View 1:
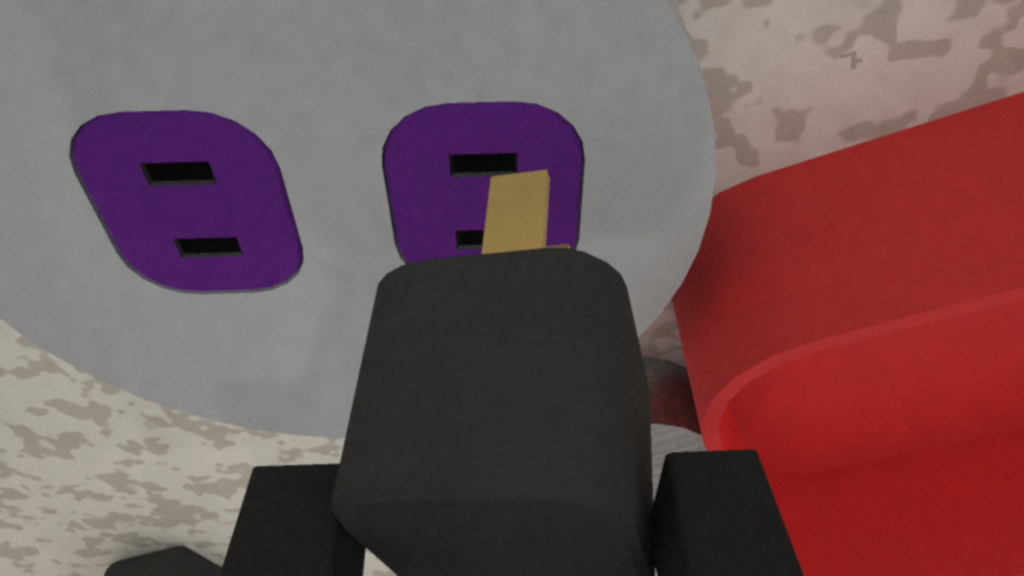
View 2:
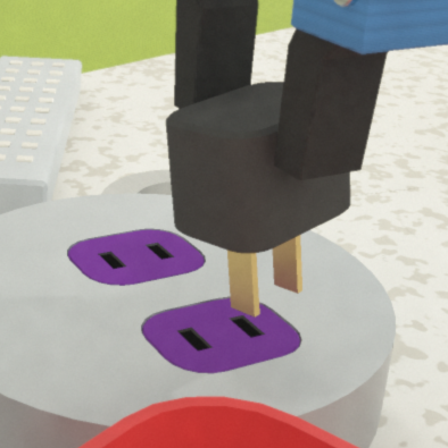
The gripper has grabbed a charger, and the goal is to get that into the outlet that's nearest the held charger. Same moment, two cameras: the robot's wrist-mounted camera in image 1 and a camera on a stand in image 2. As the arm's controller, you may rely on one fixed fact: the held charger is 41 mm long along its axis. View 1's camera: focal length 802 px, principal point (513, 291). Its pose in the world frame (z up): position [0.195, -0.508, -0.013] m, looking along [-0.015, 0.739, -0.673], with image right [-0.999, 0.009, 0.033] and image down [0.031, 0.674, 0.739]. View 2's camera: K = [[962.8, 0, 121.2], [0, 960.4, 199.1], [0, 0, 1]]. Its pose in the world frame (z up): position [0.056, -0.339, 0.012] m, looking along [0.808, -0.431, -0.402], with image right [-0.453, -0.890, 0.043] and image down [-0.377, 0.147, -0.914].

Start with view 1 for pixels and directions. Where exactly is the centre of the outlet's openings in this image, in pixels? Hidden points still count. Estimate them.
(485, 204)

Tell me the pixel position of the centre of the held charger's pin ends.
(533, 213)

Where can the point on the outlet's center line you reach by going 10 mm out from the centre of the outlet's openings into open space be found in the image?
(486, 258)

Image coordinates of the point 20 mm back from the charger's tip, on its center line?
(522, 361)

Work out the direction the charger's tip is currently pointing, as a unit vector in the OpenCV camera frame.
[0.07, -0.81, 0.59]

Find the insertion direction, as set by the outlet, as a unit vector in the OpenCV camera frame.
[-0.03, -0.74, 0.67]

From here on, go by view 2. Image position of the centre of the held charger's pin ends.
(267, 300)

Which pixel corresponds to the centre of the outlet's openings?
(221, 332)

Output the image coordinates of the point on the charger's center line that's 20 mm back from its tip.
(262, 208)

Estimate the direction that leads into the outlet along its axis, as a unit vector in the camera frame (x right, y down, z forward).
[-0.04, 0.91, 0.40]

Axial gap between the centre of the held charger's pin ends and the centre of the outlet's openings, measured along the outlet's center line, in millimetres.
9 mm

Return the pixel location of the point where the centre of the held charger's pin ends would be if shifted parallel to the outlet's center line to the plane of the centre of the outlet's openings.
(262, 339)

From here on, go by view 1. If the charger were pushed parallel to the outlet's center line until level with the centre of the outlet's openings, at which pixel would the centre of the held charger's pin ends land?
(529, 163)

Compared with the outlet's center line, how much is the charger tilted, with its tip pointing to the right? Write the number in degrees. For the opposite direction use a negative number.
6

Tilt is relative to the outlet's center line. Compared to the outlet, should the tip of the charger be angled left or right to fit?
Left.

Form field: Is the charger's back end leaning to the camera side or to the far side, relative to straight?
The back end leans 6° to the far side.

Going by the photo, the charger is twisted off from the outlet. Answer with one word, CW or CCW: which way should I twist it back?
CW

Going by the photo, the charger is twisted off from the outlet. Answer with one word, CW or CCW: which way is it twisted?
CCW

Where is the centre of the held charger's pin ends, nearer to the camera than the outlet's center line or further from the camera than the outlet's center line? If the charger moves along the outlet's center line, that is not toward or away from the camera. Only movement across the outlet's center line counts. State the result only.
Nearer

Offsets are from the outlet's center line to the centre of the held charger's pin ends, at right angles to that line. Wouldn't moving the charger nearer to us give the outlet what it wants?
No

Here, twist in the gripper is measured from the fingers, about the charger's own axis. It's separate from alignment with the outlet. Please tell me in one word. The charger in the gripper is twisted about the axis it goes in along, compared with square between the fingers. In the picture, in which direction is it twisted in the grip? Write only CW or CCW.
CCW

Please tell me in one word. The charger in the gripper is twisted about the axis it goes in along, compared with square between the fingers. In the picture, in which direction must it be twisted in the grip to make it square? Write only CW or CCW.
CW

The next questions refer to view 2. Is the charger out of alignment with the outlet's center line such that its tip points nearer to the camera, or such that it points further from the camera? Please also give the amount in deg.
1° nearer

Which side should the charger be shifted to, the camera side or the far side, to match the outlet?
The far side, 1 mm.

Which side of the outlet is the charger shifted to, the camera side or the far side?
The camera side, 1 mm.
